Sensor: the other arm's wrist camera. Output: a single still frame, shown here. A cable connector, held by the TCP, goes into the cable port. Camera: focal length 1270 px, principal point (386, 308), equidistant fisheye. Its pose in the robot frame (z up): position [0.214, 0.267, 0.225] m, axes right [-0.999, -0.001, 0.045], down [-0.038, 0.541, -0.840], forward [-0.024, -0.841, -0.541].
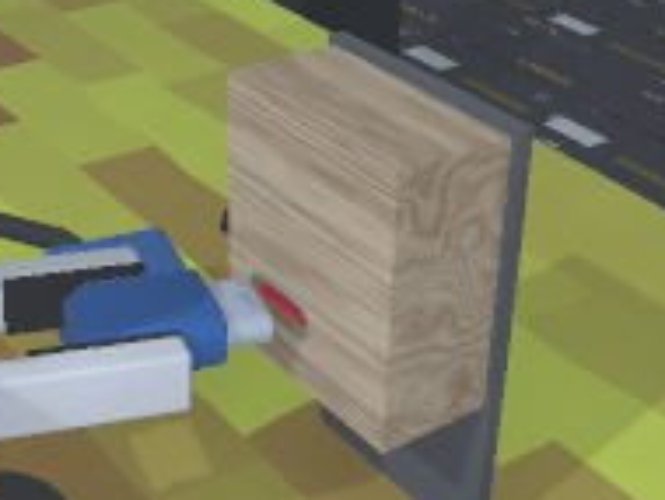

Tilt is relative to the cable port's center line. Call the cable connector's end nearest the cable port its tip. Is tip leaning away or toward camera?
toward
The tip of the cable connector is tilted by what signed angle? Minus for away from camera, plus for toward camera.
+9°
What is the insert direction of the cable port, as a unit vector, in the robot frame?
[-0.78, -0.62, 0.00]
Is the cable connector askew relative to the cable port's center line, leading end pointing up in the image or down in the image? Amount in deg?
Down, 12 degrees
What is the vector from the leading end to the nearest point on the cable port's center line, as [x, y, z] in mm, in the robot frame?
[-0.3, 0.4, -1.0]
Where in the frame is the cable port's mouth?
(278, 306)
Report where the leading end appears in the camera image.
(257, 309)
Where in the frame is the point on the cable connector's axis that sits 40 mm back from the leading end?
(90, 331)
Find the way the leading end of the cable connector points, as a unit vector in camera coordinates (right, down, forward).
[0.91, -0.13, 0.40]
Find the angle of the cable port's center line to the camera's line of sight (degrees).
62 degrees
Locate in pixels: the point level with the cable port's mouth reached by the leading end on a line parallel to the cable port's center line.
(277, 301)
